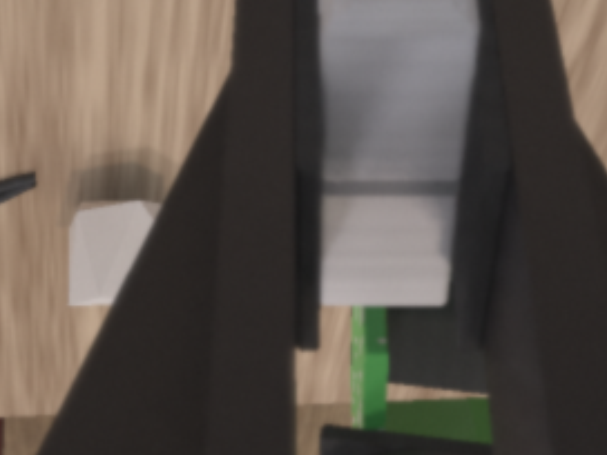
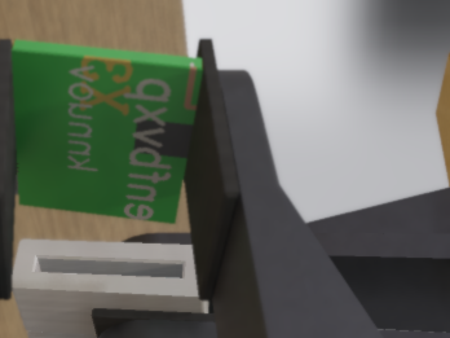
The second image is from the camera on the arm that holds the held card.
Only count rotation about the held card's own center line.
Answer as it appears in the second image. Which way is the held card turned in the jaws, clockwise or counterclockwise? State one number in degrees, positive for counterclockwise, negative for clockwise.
-9
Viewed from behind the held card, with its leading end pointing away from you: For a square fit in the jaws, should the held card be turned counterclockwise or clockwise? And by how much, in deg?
9° counterclockwise
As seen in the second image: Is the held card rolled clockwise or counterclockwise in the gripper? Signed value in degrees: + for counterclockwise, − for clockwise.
-9
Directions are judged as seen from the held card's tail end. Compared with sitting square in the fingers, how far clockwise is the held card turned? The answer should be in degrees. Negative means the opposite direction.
9
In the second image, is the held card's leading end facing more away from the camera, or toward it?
Away
